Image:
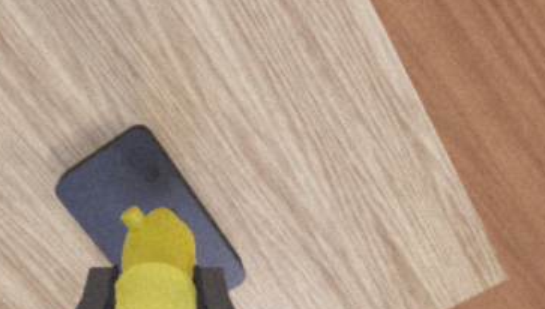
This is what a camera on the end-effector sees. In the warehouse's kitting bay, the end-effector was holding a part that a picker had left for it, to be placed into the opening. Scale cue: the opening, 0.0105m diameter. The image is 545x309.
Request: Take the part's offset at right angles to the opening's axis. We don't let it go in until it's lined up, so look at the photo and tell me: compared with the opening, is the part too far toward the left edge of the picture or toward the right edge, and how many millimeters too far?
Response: Toward the left edge, 2 mm
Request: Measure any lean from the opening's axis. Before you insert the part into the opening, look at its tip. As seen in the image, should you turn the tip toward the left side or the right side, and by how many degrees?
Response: The left side, 2 degrees
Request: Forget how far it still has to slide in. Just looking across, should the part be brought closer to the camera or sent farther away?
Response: farther away
